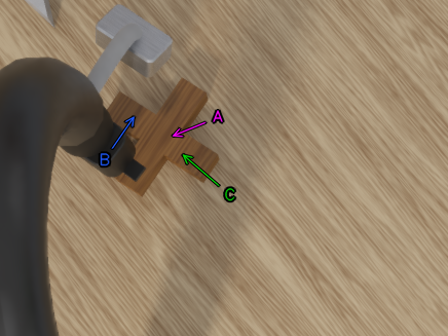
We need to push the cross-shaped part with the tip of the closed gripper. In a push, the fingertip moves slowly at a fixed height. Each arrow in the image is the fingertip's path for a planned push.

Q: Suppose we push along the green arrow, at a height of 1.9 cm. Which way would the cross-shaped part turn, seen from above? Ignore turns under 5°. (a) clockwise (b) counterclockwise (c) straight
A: c
